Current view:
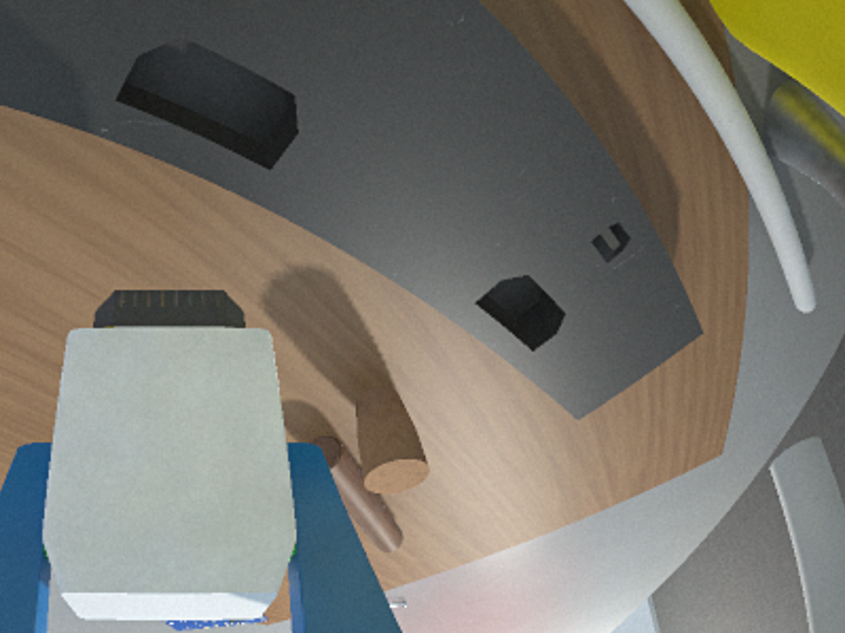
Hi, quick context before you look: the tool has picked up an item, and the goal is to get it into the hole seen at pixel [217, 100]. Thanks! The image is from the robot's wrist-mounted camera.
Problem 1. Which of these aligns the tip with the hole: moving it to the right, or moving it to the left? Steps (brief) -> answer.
Tip at (169, 314), hole at (217, 100)
Gap along the axis ≈ 8.4 mm
Pushed straight in, it lands at (169, 282)
Its miss has a component of 59.1 px to the left
Scale that way ≈ 6.73 px/mm
Offset = 59.1 / 6.73 = 8.8 mm
=> right

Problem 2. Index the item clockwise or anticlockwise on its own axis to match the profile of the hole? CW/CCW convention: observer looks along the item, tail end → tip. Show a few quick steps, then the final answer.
Across its tip, its midline runs from (95, 315) to (242, 315)
Matched to the hole, that would run from (100, 291) to (232, 336)
So it's rolled about 26° anticlockwise
=> clockwise

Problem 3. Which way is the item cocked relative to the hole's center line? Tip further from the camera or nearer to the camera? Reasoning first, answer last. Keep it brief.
Tip at (169, 314)
30 mm back along its center line: (169, 484)
If it were straight, that would be at (168, 477)
The difference has a component of 7.2 px further from the camera
At about 4.02 px/mm, that's 7.2 / 4.02 = 1.8 mm
Its tail end leans asin(1.8 / 30) = 3° that way, so its tip points nearer to the camera
=> nearer

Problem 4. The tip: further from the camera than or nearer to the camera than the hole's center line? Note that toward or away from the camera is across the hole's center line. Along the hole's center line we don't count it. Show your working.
Tip at (169, 314), hole at (217, 100)
Gap along the axis ≈ 8.4 mm
Pushed straight in, it lands at (169, 282)
Its miss has a component of 179.7 px further from the camera
Scale that way ≈ 5.59 px/mm
Offset = 179.7 / 5.59 = 32.1 mm
=> further

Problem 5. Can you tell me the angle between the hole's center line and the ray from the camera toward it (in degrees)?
19°

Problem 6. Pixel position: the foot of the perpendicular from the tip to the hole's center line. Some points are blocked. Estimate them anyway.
(222, 120)
